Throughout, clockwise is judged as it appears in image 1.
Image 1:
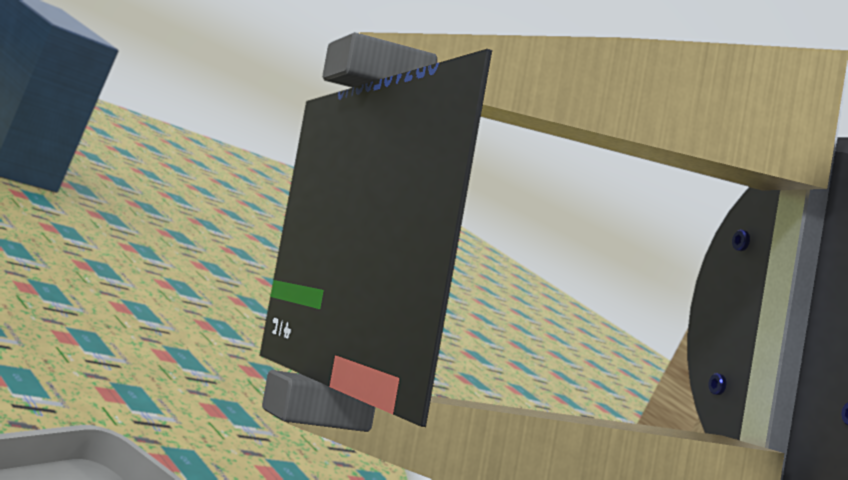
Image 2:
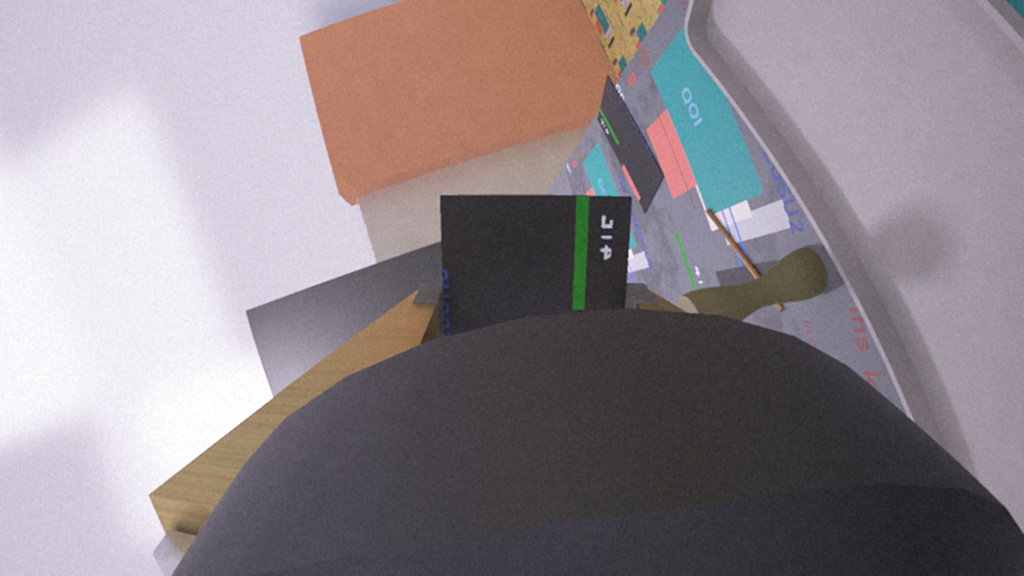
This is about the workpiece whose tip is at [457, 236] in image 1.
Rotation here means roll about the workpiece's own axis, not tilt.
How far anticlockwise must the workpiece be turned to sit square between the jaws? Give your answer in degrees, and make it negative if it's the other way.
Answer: 0
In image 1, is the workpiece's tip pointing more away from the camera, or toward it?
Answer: Toward
